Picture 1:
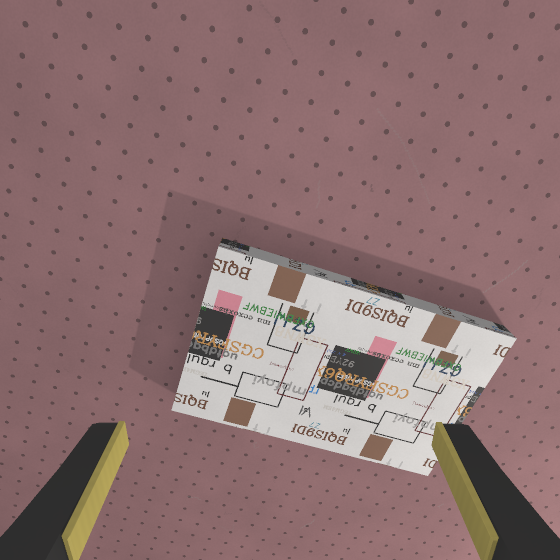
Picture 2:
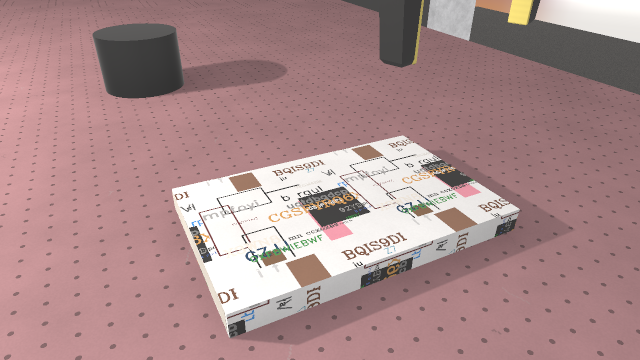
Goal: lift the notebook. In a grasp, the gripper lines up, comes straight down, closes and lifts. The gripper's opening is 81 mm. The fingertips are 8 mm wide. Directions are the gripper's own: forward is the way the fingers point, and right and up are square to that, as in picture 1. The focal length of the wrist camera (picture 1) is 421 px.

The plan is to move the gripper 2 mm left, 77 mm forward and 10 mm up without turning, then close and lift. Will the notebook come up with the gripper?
No

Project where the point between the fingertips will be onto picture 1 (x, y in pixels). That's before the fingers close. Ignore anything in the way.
(274, 282)

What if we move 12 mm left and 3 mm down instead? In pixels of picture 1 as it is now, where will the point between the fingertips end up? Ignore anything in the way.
(233, 442)

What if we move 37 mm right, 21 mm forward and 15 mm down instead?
(392, 423)
